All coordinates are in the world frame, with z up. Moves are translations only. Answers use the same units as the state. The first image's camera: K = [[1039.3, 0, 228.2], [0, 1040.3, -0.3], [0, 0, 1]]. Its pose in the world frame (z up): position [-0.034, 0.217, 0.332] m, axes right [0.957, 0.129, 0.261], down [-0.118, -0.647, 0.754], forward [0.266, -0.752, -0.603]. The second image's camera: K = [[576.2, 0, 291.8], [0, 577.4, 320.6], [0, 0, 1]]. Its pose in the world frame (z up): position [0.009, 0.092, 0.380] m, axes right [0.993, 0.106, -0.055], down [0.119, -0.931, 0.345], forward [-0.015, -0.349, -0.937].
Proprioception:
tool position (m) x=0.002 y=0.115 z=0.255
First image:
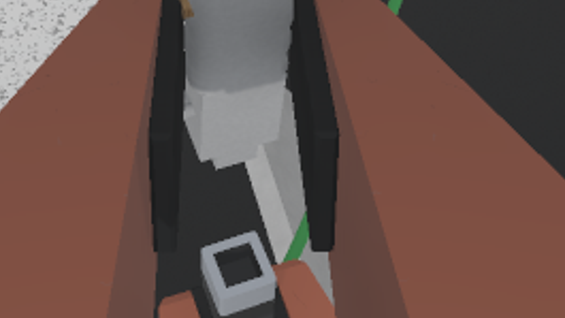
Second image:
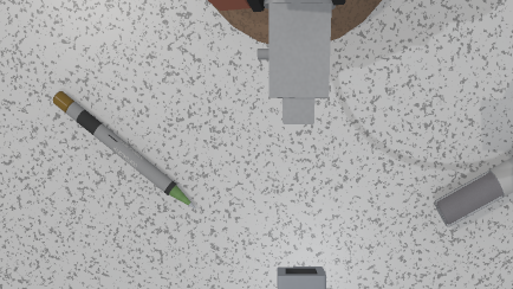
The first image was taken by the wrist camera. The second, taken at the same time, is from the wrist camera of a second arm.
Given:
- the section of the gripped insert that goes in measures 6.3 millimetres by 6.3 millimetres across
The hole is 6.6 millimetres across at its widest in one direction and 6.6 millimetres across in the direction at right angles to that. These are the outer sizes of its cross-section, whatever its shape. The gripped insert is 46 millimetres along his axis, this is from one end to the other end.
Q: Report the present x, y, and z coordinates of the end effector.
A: x=0.002 y=0.115 z=0.255
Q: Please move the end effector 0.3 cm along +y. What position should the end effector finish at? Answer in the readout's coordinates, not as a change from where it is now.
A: x=0.002 y=0.118 z=0.255
